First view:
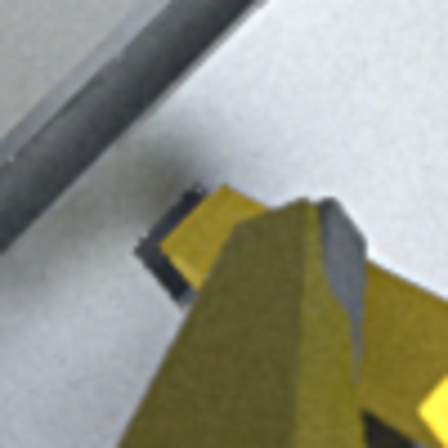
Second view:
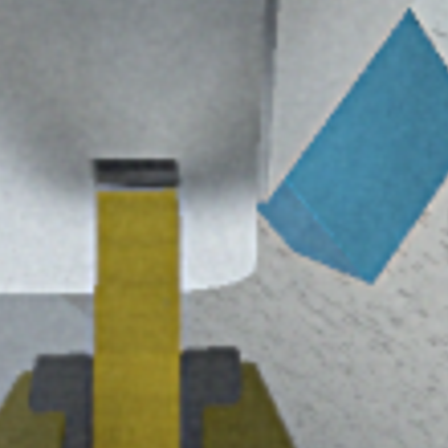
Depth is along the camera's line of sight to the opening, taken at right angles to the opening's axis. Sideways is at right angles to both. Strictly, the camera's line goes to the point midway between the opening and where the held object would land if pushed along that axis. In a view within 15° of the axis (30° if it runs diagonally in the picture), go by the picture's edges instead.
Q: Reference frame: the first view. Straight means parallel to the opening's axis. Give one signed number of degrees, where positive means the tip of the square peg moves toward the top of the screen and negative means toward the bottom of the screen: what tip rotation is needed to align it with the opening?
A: -2

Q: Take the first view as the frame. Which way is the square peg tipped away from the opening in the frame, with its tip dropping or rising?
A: rising

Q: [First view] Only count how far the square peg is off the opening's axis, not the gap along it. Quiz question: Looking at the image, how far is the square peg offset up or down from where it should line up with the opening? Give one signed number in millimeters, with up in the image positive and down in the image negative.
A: +1.4 mm

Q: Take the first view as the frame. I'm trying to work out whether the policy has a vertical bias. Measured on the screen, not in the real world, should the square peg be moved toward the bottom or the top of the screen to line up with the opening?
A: Bottom
